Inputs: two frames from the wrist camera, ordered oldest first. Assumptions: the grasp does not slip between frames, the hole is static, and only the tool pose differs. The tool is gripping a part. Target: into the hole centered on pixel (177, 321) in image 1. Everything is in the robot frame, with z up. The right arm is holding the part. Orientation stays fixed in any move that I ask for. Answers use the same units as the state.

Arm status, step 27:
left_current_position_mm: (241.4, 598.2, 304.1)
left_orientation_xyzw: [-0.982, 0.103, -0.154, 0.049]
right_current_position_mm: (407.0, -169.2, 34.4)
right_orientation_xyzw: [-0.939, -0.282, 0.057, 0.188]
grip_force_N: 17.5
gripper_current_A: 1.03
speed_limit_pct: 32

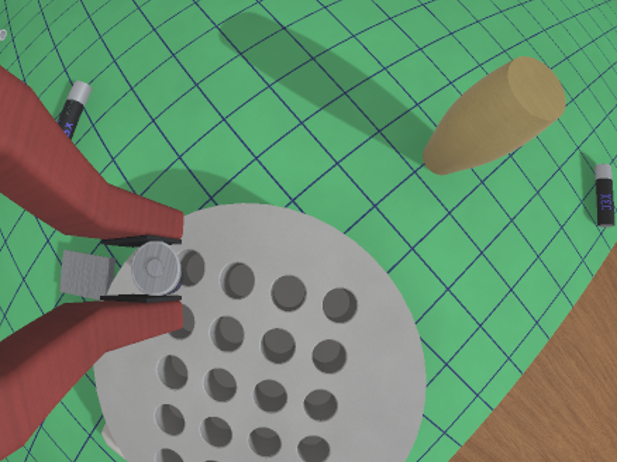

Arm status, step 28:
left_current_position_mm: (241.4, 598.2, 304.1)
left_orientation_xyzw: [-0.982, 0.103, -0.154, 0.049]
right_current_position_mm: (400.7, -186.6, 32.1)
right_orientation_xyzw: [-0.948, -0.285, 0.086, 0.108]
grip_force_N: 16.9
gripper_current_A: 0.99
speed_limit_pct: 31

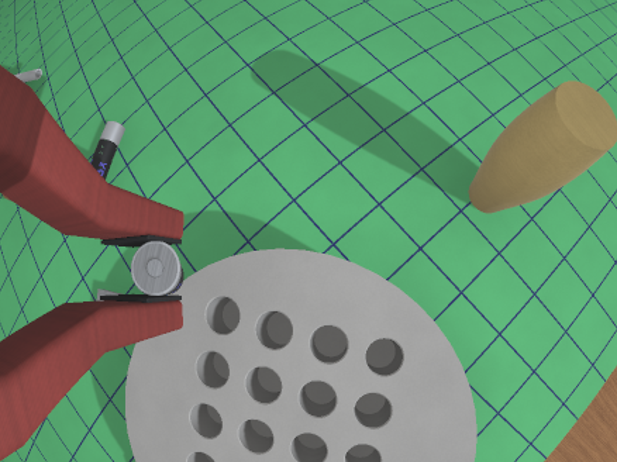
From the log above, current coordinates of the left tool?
(241.4, 598.2, 304.1)
